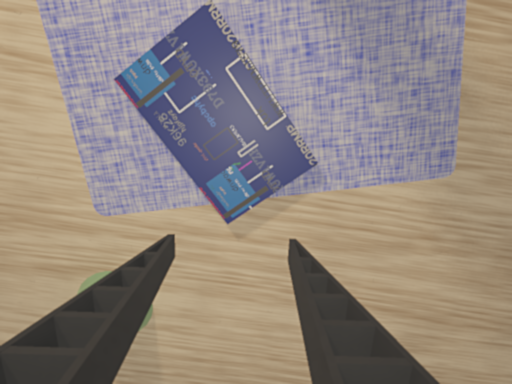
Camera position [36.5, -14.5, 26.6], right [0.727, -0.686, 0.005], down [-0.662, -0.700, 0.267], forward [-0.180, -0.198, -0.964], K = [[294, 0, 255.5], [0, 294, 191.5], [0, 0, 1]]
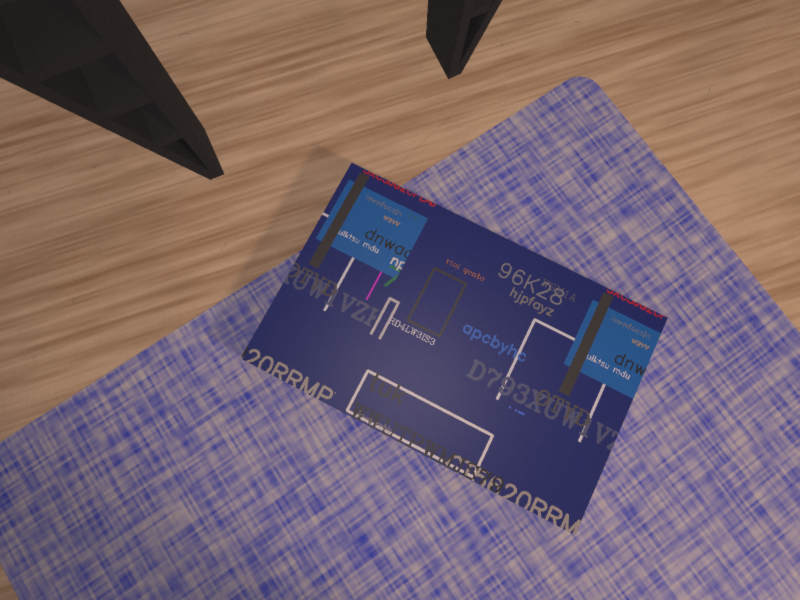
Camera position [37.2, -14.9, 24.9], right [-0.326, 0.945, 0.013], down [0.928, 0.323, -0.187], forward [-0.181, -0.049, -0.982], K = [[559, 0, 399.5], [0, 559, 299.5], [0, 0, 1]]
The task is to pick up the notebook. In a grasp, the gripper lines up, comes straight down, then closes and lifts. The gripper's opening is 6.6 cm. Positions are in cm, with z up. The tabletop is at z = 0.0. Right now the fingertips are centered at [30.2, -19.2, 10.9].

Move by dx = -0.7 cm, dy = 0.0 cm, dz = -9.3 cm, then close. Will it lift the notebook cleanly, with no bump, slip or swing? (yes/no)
no
